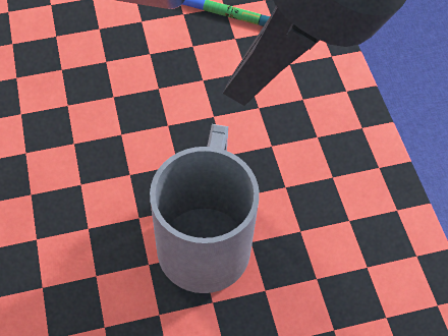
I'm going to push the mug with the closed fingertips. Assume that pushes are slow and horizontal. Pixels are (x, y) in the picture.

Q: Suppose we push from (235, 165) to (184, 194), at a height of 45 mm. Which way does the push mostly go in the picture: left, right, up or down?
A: left

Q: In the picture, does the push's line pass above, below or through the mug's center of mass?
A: Above it

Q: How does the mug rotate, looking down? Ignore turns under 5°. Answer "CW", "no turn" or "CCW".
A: CCW
